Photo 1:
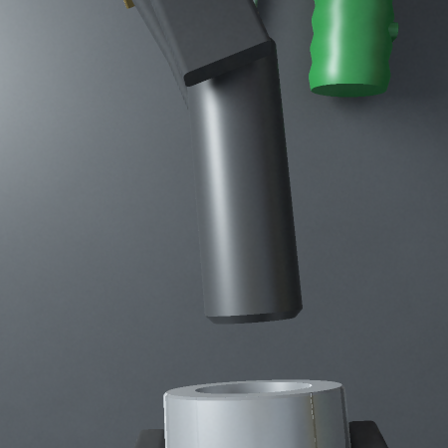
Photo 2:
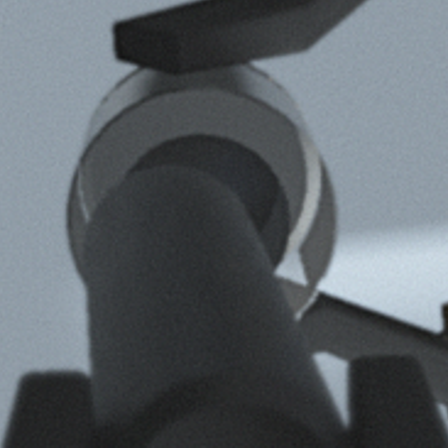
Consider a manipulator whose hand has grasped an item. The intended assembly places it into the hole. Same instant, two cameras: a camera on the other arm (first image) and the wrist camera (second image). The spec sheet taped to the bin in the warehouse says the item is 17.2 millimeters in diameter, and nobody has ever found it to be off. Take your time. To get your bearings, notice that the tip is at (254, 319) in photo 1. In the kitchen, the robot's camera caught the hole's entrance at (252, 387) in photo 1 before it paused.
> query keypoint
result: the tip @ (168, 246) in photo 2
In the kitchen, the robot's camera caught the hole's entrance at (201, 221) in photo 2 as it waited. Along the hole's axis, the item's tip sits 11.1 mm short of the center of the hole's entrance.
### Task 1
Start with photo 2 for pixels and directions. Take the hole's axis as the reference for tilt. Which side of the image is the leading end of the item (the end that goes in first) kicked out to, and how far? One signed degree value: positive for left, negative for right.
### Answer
5°
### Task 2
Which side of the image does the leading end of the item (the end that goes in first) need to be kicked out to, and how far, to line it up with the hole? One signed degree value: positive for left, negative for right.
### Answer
-5°
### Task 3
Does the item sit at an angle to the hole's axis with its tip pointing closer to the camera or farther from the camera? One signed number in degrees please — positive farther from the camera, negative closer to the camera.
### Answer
-1
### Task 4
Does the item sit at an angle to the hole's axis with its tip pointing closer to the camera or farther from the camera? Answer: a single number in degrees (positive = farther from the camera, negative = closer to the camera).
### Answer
-1
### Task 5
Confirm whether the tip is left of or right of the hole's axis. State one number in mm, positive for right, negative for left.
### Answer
-3
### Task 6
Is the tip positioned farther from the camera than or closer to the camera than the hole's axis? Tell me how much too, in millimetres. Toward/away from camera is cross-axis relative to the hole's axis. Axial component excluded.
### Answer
1 mm closer
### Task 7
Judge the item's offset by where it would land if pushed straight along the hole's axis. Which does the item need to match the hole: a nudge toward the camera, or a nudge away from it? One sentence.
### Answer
It needs a nudge away from the camera.
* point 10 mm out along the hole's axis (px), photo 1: (248, 326)
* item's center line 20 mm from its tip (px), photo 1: (244, 207)
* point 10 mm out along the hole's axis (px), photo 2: (203, 251)
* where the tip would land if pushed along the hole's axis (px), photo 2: (169, 214)
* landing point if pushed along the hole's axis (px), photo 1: (258, 385)
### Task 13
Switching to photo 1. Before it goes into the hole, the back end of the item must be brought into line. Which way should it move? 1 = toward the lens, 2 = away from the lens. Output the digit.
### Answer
2
